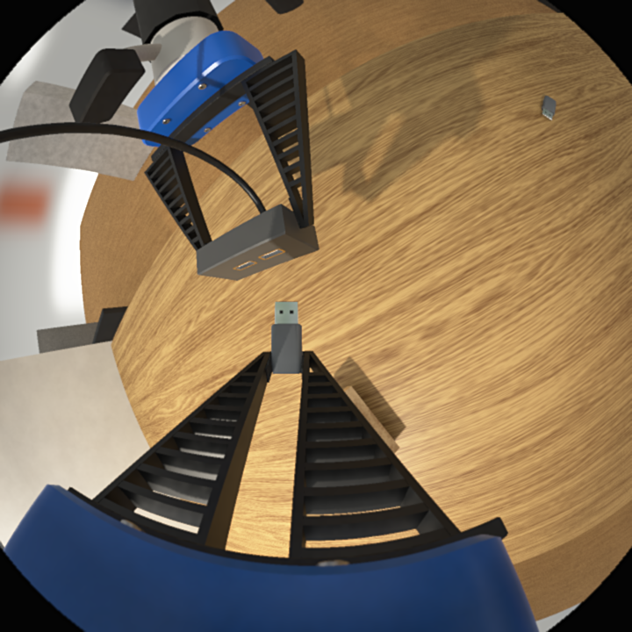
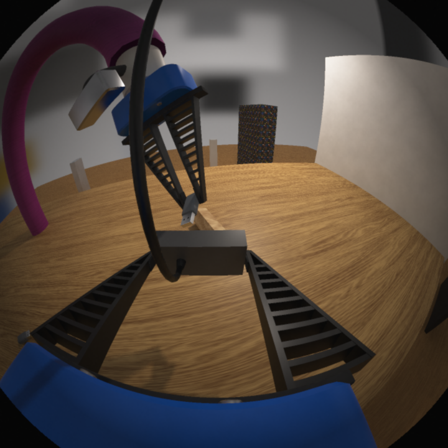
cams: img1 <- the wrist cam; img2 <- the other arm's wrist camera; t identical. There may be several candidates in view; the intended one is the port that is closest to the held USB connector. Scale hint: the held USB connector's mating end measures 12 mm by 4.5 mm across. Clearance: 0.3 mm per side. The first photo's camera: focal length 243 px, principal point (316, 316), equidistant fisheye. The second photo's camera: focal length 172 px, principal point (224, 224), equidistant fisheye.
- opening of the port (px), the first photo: (271, 254)
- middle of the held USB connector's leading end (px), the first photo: (286, 302)
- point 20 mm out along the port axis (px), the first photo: (276, 289)
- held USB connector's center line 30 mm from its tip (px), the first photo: (287, 359)
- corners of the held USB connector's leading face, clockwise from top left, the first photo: (274, 301), (297, 301), (297, 303), (275, 303)
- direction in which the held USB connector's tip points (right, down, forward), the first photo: [-0.03, -0.98, 0.21]
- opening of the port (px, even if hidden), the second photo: (184, 244)
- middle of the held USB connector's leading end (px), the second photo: (186, 225)
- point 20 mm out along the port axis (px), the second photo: (187, 227)
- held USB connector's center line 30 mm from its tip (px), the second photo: (192, 201)
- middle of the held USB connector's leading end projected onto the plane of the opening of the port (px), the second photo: (182, 248)
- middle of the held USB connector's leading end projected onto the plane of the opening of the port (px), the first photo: (278, 254)

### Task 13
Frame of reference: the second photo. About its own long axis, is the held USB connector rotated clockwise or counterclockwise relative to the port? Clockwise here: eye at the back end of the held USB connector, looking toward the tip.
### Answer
clockwise

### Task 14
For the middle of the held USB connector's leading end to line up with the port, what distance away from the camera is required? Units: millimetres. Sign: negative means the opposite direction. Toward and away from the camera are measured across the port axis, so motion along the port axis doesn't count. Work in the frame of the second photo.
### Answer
-4.4

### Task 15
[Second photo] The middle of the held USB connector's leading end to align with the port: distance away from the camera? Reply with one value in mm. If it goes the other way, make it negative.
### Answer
-4.4

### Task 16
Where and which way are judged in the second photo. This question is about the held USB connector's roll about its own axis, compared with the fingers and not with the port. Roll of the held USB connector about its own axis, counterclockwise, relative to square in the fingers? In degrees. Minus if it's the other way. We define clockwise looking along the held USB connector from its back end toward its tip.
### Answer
-5.1

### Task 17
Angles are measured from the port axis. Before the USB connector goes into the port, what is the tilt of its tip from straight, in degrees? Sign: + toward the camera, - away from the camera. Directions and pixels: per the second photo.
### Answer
-11.2°
